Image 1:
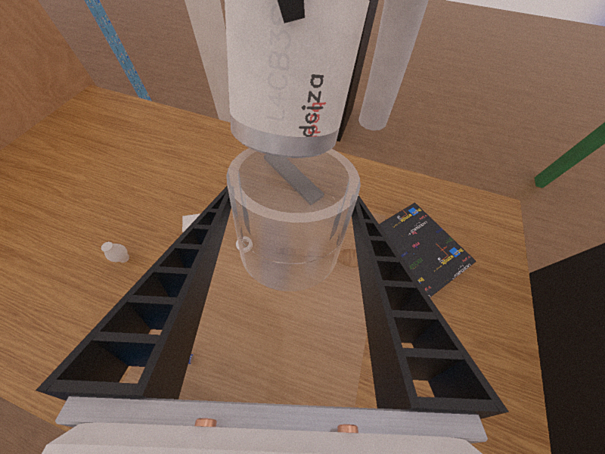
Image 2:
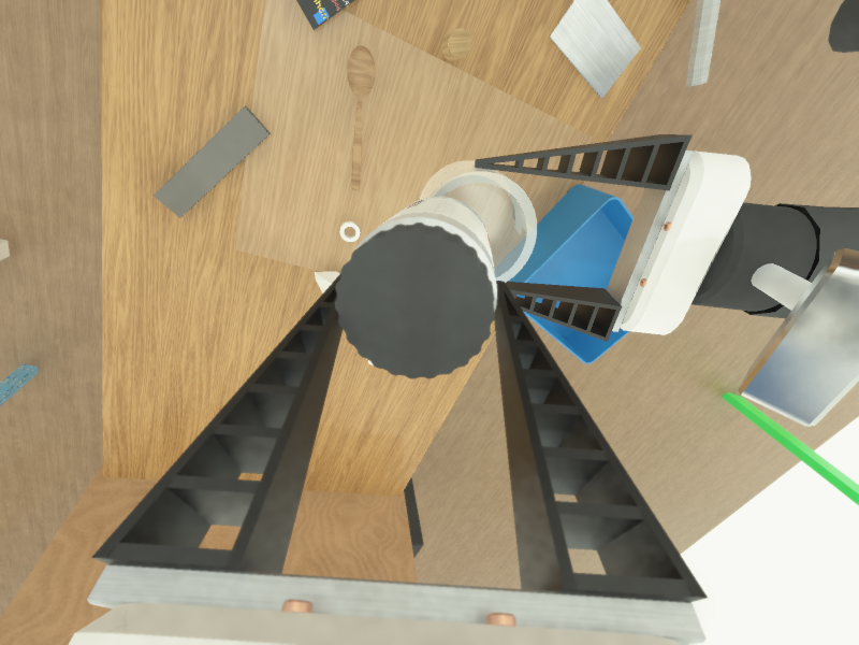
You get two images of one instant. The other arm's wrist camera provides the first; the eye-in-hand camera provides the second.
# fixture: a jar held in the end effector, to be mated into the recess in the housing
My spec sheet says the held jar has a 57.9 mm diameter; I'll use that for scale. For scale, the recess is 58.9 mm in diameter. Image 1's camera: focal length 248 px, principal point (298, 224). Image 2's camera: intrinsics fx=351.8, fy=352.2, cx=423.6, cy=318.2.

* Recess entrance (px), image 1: (294, 173)
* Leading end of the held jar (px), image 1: (284, 135)
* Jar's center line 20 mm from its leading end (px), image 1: (288, 97)
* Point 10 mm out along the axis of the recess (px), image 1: (295, 157)
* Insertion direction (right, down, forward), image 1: [-0.07, 0.67, 0.74]
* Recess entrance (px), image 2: (475, 236)
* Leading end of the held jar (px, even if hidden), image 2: (438, 250)
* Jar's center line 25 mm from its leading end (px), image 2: (433, 262)
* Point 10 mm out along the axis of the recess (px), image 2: (477, 241)
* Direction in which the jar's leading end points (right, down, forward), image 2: [0.13, -0.41, 0.90]
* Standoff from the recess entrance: 9.6 mm
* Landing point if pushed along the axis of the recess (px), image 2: (437, 245)
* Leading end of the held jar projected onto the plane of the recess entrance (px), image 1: (284, 150)
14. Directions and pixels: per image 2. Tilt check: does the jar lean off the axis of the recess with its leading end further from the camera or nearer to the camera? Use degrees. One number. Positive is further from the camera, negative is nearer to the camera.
6
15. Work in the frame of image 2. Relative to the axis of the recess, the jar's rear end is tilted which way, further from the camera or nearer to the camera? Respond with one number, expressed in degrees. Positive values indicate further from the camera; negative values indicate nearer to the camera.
-6
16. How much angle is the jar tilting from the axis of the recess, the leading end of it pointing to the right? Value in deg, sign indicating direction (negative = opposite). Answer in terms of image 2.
6
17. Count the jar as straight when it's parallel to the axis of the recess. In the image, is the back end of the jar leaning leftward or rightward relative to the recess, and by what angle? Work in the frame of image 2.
Leftward, 6°
